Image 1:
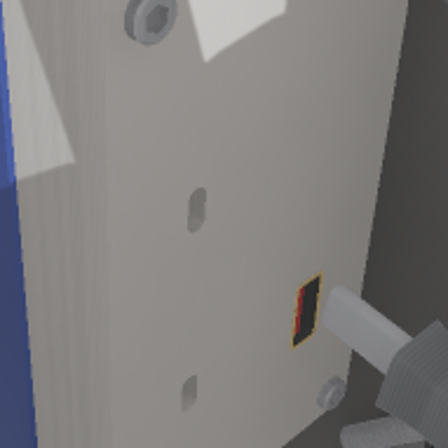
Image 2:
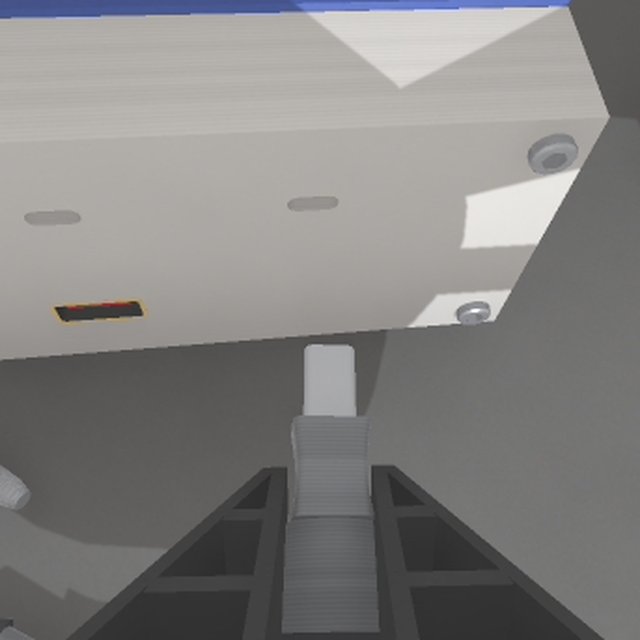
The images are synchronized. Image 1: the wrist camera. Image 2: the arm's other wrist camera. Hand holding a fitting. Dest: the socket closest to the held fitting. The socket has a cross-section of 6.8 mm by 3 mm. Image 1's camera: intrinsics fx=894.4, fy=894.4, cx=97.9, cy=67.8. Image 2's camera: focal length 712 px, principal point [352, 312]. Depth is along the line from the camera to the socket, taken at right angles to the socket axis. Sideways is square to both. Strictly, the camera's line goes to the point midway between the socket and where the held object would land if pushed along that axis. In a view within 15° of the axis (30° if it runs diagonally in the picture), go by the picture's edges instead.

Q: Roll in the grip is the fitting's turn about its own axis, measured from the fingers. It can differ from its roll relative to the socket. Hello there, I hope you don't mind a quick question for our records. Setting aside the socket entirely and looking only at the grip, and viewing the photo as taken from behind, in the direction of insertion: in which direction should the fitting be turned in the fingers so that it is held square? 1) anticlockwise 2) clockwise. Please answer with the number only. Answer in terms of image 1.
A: 1
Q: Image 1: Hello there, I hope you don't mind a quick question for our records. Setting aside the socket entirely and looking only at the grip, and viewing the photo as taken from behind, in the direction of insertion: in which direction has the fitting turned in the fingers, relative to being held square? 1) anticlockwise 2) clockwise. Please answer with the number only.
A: 2
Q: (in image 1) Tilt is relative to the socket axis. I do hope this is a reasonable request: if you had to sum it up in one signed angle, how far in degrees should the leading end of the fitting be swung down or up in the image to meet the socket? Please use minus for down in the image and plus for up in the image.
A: -4°
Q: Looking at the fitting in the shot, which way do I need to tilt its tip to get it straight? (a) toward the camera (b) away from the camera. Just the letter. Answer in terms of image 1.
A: b
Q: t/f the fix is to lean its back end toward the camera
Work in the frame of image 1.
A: true
